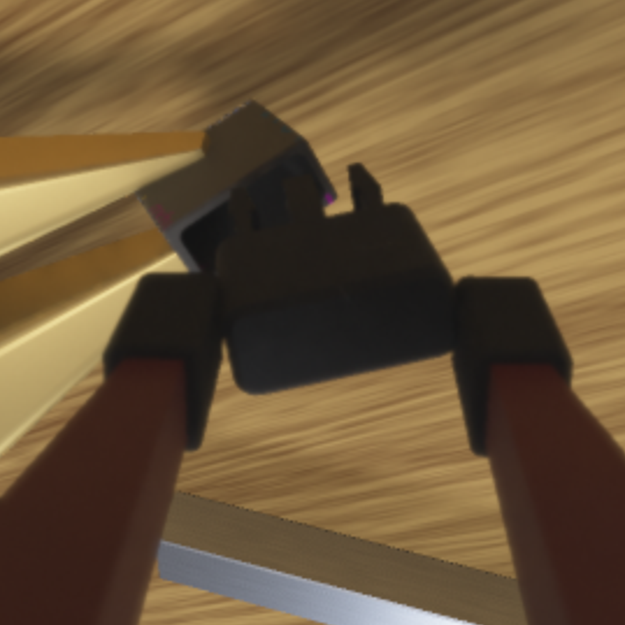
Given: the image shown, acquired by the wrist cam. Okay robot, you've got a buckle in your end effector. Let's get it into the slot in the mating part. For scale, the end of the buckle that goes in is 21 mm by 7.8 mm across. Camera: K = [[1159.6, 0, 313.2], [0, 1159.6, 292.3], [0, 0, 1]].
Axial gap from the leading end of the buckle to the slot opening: 5.3 mm
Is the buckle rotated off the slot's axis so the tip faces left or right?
Right
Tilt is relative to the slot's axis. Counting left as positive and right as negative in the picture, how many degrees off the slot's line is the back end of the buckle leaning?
14.0°
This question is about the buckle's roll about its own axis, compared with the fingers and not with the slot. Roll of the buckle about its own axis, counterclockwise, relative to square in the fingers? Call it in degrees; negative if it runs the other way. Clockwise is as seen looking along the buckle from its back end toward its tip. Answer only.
10.6
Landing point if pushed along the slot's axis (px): (288, 190)
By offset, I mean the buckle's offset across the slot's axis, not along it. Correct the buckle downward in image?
Yes
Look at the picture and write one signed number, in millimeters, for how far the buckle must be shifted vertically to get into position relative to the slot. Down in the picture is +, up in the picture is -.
+3.2 mm
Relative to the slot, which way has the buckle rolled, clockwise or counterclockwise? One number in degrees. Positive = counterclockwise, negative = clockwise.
-18.7
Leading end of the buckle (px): (300, 201)
